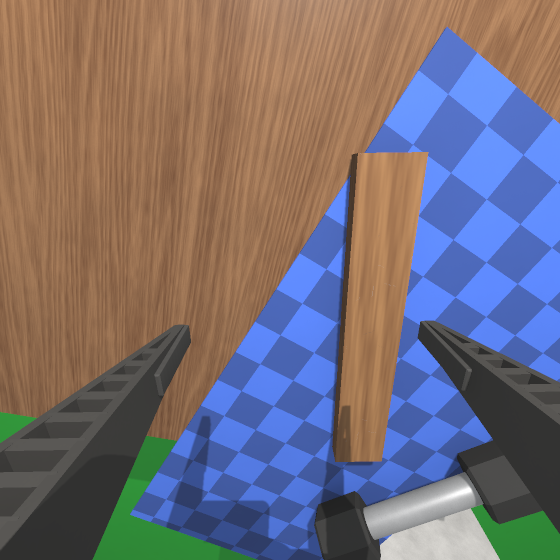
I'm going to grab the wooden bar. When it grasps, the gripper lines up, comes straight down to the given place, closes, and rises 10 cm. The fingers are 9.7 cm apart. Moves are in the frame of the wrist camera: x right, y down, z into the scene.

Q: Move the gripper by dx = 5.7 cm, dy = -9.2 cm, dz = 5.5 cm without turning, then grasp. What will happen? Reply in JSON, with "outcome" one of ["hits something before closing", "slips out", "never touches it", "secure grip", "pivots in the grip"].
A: {"outcome": "secure grip"}

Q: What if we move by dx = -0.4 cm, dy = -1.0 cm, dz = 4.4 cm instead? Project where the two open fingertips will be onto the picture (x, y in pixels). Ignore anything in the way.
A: (207, 302) and (375, 299)

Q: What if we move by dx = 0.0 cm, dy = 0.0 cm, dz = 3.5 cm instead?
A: (210, 321) and (387, 318)
